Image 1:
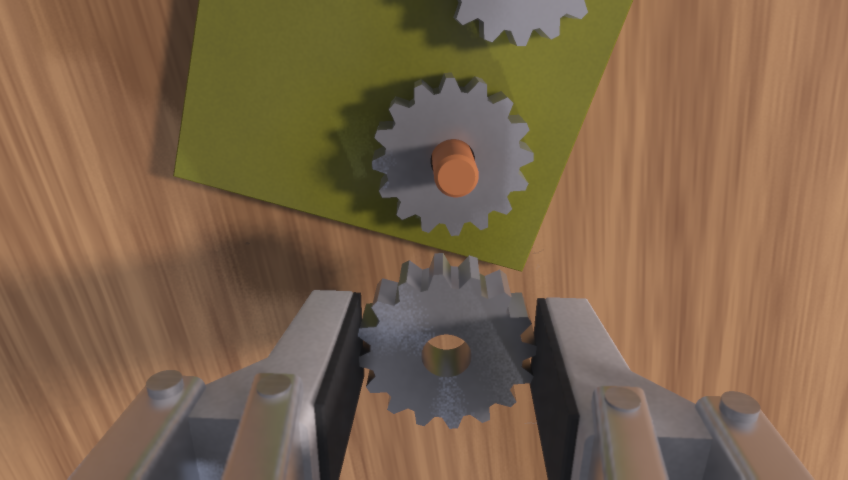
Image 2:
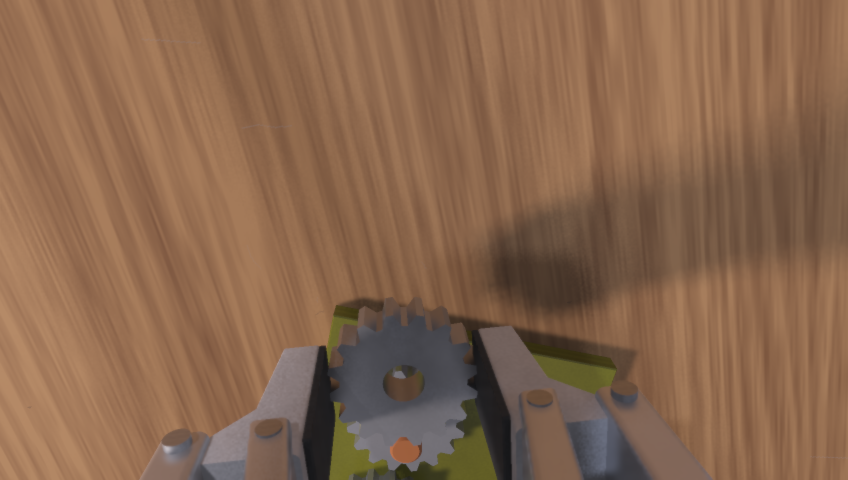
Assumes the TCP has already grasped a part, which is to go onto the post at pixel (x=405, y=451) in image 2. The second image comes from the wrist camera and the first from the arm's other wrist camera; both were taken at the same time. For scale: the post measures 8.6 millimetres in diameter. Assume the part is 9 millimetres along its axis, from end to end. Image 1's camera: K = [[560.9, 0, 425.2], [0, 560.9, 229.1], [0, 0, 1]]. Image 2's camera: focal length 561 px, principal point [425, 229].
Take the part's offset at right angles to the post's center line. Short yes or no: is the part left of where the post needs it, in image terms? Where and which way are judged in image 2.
Yes

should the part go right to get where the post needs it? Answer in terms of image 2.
yes

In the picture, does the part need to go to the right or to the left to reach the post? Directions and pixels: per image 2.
It needs to go to the right.

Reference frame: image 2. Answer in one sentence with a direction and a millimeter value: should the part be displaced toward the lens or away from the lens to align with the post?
It should be displaced 30.5 mm away from the lens.

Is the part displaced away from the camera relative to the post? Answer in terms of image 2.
No

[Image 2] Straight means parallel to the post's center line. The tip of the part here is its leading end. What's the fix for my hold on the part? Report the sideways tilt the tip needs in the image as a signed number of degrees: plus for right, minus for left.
2.7°

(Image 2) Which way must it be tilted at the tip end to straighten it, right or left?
right
